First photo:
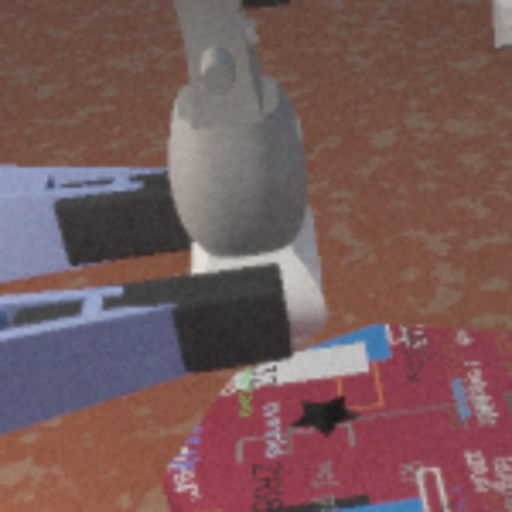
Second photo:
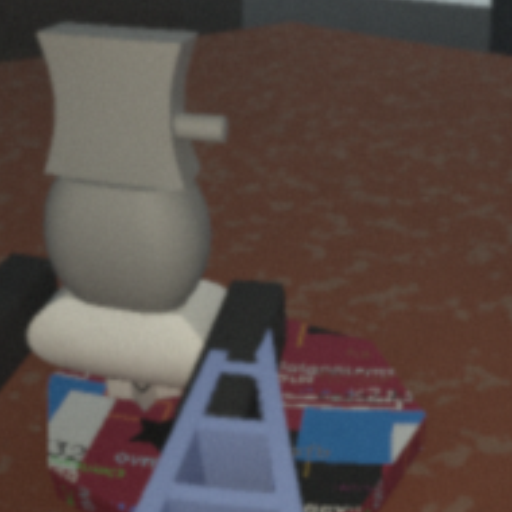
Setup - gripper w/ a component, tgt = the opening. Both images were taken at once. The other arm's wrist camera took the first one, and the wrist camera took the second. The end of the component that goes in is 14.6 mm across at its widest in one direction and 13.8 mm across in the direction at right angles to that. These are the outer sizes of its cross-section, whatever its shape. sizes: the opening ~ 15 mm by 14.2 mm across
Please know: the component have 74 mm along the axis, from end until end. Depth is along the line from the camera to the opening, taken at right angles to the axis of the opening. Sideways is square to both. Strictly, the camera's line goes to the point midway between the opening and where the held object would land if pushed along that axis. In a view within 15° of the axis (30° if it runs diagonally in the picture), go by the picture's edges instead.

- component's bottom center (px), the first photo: (268, 343)
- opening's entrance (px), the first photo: (324, 415)
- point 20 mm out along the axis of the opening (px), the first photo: (311, 329)
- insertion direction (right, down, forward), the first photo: [0.07, 0.85, 0.52]
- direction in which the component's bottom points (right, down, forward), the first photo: [0.06, 0.84, 0.53]
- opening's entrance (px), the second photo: (160, 433)
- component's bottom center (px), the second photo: (144, 390)
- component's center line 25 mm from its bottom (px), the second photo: (132, 287)
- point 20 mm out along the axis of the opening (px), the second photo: (149, 364)
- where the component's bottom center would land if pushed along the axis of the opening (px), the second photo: (156, 457)
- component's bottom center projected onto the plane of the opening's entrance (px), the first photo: (283, 425)
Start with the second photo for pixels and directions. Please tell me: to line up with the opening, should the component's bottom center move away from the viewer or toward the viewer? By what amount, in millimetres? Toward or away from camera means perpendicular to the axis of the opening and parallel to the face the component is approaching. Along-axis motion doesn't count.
8 mm away
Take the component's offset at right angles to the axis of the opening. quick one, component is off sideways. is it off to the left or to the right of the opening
to the left
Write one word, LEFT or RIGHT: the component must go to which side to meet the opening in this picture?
RIGHT
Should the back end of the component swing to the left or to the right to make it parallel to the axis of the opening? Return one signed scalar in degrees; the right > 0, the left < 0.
-1
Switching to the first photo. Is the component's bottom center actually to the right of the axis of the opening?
no
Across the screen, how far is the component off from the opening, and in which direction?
8 mm to the left
